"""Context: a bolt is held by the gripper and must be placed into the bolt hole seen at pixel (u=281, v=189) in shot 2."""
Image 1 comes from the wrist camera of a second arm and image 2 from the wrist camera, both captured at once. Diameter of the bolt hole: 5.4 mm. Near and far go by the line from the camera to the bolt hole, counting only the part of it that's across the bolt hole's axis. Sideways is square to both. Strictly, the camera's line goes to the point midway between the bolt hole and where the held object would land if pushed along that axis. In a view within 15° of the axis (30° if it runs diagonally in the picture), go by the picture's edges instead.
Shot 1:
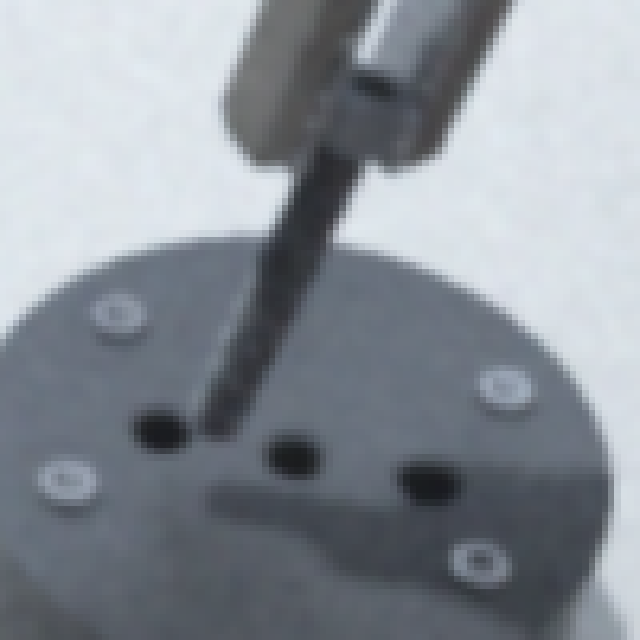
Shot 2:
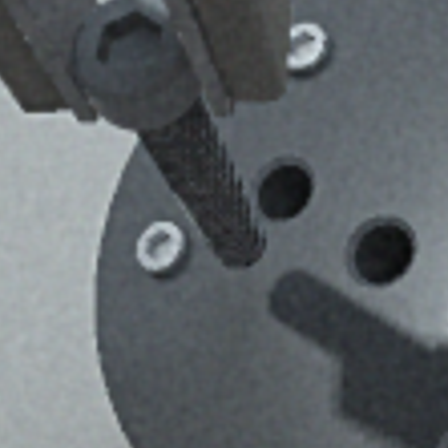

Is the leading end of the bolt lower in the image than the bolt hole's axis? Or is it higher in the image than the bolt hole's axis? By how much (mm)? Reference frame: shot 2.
5.7 mm lower

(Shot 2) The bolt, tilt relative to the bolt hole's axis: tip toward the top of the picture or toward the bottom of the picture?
Down

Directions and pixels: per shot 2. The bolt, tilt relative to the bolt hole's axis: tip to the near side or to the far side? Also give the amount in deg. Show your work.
Tip at (239, 242)
30 mm back along its center line: (147, 75)
If it were straight, that would be at (38, 82)
The difference has a component of 68.1 px to the near side
At about 11.23 px/mm, that's 68.1 / 11.23 = 6.1 mm
Its rear end leans asin(6.1 / 30) = 12° that way, so its tip points to the far side
Final answer: 12° to the far side

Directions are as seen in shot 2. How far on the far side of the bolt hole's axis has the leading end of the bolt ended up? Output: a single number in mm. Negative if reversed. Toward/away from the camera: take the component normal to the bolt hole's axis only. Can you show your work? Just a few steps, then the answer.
Shot 2: tip at (239, 242), bolt hole at (281, 189)
Shot 1: tip at (212, 424), bolt hole at (163, 428)
Let g be the gap along the axis, d the offset away from shot 2's camera, and s the offset downward in shot 2
s ≈ 5.7 mm
In shot 2 it looks -0.3 mm out along the axis: 0.56 g + 0.83 d - 0.03 s = -0.3
In shot 1 it looks 4.1 mm across the axis (right is positive): -0.98 d - 0.2 s = 4.1
Solving: g = 7.7 mm, d = -5.3 mm
Final answer: -5.3
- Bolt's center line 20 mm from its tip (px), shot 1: (300, 236)
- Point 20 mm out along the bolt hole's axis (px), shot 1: (186, 255)
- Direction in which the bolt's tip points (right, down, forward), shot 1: [-0.28, 0.67, 0.69]
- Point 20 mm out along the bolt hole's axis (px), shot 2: (175, 92)
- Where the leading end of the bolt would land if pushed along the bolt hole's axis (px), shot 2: (278, 272)
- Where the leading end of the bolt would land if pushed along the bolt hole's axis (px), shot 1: (202, 487)

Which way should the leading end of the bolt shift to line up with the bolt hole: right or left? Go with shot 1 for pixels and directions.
Left
